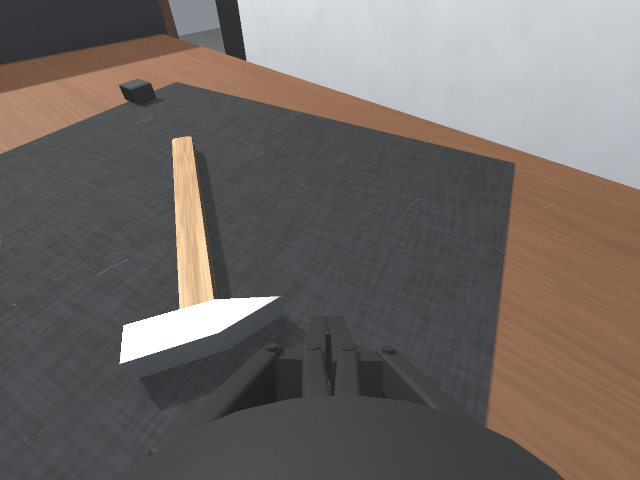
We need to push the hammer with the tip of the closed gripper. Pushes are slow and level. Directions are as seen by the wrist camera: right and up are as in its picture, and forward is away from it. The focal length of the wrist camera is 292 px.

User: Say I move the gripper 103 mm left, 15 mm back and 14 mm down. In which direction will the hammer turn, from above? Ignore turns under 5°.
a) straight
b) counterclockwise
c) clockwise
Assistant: a

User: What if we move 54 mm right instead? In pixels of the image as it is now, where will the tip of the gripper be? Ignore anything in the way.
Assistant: (433, 335)
